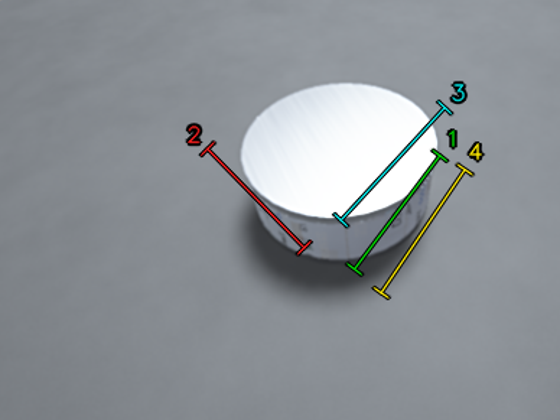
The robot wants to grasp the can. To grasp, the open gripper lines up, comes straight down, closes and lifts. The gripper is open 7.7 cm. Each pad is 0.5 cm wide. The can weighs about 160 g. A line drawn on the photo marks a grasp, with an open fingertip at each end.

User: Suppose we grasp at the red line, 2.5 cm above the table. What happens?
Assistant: A finger catches its edge, and pushes it aside.
